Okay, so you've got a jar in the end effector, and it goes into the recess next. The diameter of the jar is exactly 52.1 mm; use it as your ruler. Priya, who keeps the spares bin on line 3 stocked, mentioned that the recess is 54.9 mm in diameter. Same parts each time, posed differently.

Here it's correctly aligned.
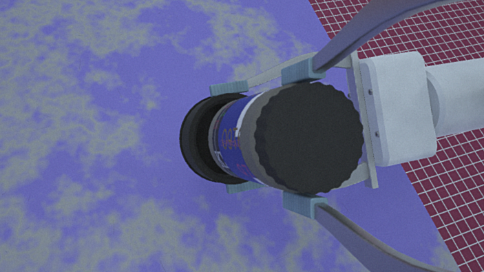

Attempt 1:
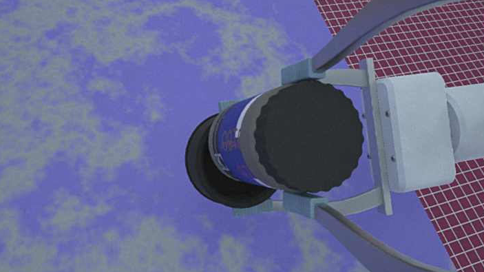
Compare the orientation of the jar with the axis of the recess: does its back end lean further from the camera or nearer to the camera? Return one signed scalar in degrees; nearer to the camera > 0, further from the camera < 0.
0.3
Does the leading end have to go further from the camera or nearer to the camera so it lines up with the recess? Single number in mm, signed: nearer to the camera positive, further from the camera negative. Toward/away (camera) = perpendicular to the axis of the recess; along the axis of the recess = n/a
-2.0
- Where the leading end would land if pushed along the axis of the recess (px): (241, 141)

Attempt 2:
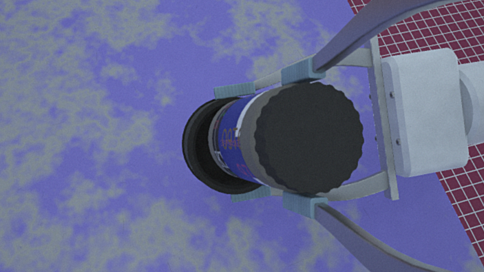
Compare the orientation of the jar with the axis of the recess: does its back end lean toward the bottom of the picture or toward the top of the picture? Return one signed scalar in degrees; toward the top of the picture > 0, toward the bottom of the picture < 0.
3.2
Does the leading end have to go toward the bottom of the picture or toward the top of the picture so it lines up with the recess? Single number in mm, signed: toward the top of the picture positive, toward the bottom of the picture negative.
-5.4
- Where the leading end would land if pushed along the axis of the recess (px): (243, 137)

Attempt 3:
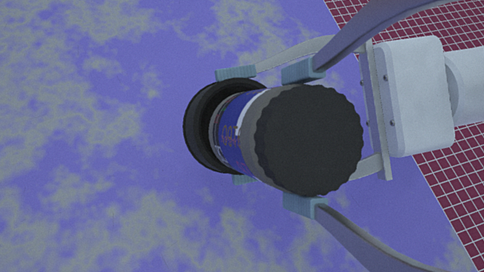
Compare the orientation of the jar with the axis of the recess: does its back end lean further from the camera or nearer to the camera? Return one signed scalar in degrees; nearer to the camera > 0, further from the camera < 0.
0.3
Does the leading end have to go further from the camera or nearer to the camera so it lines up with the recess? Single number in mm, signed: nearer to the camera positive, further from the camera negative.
1.0
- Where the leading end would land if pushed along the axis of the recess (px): (242, 131)

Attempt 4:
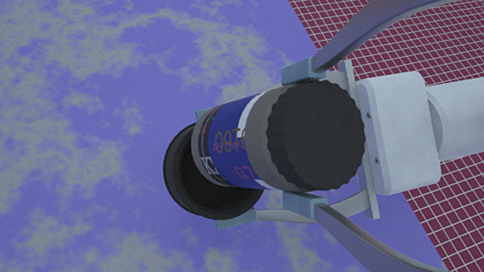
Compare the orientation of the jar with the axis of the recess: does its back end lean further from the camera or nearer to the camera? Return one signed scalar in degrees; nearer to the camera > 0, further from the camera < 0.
-10.8
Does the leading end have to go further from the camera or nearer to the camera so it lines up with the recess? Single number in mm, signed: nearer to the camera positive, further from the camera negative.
0.8
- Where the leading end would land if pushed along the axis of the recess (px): (224, 145)

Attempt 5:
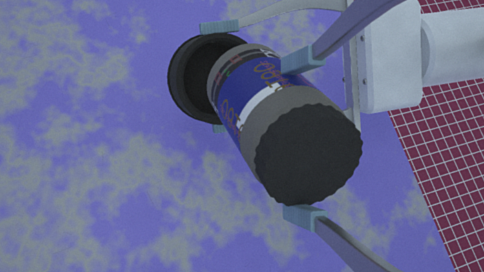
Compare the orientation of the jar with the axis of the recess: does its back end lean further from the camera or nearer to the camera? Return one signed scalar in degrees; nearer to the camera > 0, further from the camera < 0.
-3.6
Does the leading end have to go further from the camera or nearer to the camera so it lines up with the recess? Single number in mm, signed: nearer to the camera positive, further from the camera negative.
4.4
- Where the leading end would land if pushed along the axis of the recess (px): (227, 80)

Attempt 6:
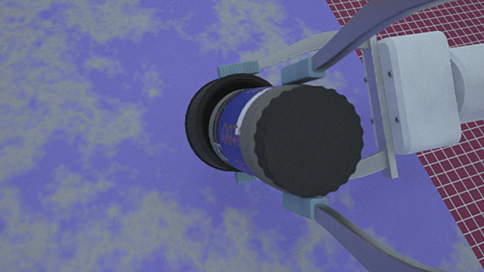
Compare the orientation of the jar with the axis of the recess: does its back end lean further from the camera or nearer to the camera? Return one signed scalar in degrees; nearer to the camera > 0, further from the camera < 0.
0.6
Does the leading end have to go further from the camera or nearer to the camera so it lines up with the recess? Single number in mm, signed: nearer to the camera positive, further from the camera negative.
0.2
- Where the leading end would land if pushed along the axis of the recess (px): (245, 128)
